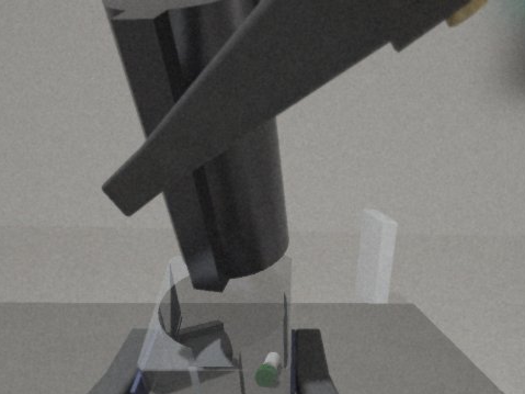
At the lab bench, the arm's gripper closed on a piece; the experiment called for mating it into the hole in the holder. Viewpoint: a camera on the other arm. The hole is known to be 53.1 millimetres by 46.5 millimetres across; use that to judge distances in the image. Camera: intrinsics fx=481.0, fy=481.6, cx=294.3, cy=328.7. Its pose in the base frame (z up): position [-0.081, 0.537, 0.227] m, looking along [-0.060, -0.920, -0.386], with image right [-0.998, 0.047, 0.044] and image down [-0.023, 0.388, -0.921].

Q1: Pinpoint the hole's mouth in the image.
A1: x=223, y=305
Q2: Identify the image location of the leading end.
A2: x=235, y=243
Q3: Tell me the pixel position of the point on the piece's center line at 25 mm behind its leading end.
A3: x=222, y=183
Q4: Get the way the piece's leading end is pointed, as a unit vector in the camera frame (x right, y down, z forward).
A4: [0.08, 0.69, 0.72]
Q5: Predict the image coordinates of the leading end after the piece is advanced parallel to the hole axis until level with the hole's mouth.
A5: x=237, y=267
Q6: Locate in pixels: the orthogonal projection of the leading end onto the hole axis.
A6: x=219, y=280
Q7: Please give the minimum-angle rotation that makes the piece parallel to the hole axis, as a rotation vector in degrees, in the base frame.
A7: [2, -4, 2]
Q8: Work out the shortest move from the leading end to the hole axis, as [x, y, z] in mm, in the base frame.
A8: [4.0, 20.6, -8.2]
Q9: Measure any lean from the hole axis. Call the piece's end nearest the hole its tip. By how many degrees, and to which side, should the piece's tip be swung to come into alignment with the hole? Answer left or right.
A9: 4.9 degrees, left
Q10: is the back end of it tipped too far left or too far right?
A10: left
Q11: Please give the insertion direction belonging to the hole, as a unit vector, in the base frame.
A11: [-0.06, -0.36, -0.93]
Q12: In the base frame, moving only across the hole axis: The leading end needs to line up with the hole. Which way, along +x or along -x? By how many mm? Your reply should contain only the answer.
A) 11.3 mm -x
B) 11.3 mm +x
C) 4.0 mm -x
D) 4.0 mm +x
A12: D
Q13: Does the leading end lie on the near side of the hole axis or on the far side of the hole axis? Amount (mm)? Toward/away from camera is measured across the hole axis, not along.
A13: 21.5 mm to the far side
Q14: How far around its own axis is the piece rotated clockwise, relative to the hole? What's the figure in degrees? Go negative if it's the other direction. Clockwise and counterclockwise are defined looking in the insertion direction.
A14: 15.4
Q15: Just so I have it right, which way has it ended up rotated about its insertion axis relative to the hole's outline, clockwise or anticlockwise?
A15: Clockwise
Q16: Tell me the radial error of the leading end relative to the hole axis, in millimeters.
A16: 22.6
